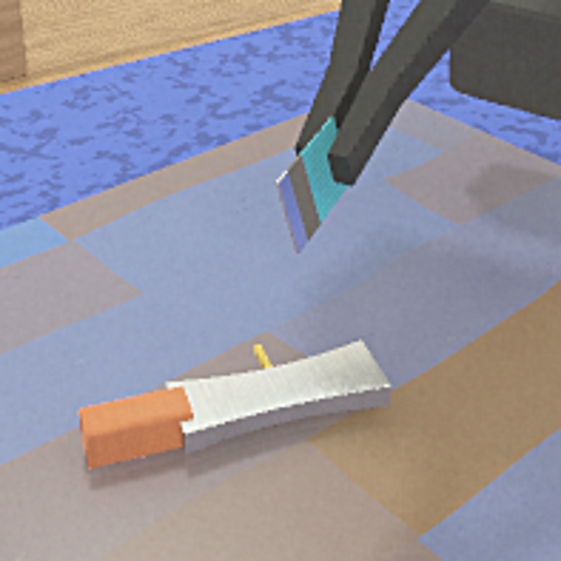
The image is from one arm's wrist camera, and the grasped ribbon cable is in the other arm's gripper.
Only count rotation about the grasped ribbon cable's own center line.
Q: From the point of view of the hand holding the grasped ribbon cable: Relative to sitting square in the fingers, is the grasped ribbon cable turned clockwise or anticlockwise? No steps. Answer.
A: Clockwise
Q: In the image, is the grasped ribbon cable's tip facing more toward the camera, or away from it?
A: Toward
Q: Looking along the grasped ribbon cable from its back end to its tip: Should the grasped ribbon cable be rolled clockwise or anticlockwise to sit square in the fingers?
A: Anticlockwise
